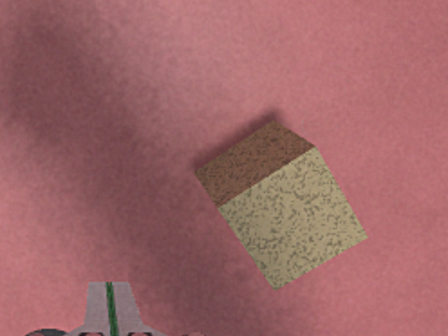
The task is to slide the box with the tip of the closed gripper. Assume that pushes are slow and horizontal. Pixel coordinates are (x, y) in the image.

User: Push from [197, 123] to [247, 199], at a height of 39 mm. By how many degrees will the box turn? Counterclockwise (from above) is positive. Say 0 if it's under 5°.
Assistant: 18
